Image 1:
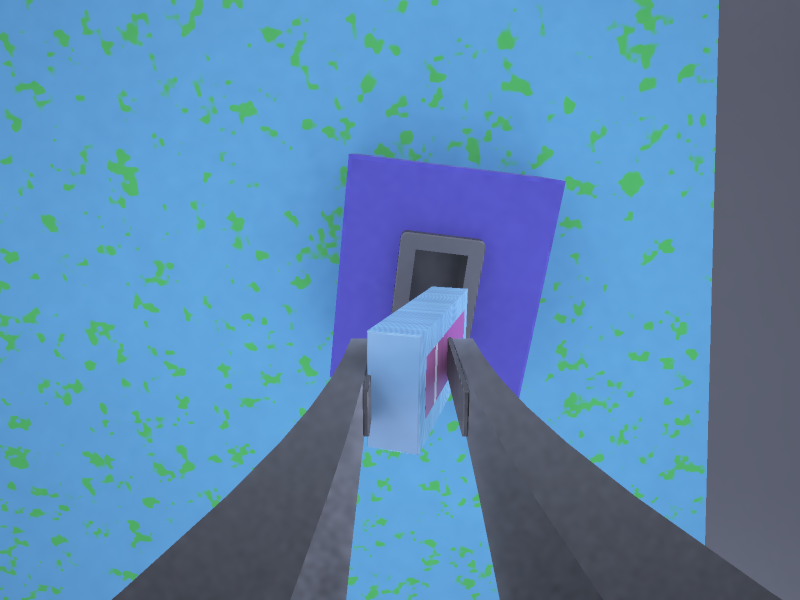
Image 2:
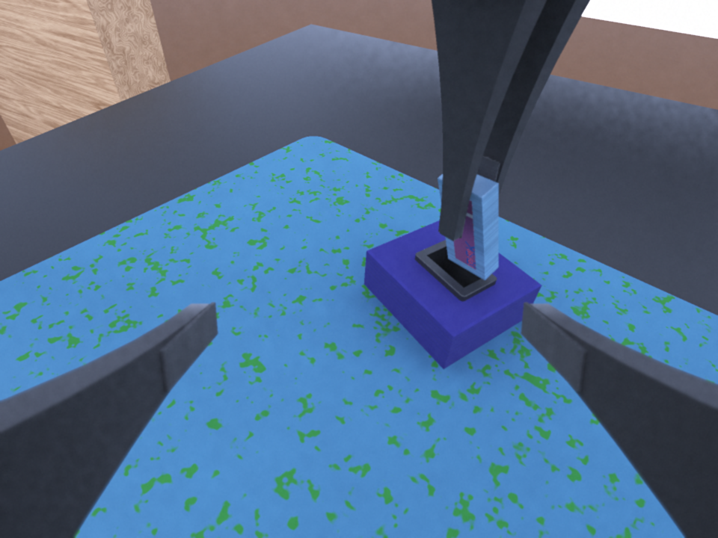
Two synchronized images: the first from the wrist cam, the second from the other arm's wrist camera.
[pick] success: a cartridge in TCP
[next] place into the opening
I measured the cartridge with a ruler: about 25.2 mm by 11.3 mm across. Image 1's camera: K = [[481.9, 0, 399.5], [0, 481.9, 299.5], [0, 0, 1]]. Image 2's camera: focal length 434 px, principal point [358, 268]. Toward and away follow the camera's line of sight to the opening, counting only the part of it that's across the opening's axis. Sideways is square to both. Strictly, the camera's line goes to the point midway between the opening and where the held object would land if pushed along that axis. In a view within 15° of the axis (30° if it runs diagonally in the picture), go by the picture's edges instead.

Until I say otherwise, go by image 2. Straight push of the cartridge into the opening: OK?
No. Tilt the cartridge's rear end 13° to the right and 12° away from the viewer, pivoting on its leading end. Roll it 7° clockwise, as seen from its rear end. Move the cartridge 8.7 mm to the left. Then guide it straight in.
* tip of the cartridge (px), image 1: [448, 326]
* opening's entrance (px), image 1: [435, 298]
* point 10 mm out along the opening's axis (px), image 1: [437, 308]
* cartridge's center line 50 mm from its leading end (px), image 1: [404, 379]
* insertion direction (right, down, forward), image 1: [0.01, -0.29, 0.96]
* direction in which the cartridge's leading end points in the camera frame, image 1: [0.29, -0.18, 0.94]
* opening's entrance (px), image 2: [455, 265]
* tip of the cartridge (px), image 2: [472, 263]
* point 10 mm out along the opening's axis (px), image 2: [459, 252]
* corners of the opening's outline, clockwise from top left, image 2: [426, 255], [447, 245], [485, 276], [463, 287]
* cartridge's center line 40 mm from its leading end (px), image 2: [469, 210]
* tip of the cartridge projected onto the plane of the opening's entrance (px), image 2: [470, 269]
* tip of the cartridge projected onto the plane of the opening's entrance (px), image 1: [447, 321]

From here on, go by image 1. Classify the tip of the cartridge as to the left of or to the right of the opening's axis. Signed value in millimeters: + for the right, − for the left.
2.1
